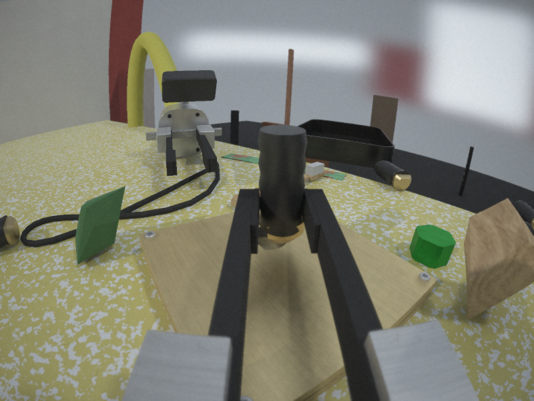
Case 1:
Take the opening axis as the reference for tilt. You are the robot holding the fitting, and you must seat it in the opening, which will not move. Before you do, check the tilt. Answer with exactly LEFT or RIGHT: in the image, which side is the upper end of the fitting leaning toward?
LEFT
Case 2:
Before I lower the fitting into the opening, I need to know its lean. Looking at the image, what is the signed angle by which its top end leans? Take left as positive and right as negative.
3°
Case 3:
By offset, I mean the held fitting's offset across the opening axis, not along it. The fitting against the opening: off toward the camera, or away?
toward the camera
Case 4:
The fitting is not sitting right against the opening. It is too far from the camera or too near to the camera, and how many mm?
Too near to the camera, by 9.4 mm.
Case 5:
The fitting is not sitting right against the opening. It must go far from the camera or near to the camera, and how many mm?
Far from the camera, by 9.4 mm.
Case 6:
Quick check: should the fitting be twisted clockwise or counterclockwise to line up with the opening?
counterclockwise
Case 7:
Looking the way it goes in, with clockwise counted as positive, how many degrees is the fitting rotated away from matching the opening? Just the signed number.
+31
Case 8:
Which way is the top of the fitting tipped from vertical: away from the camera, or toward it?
toward
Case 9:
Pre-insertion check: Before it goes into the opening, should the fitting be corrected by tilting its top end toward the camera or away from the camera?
Its top end should be tilted 2° away from the camera.
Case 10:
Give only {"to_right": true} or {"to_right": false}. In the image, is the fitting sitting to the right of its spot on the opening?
{"to_right": true}
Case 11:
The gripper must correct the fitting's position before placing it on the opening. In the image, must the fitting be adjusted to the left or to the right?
To the left
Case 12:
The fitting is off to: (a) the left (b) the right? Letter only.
b
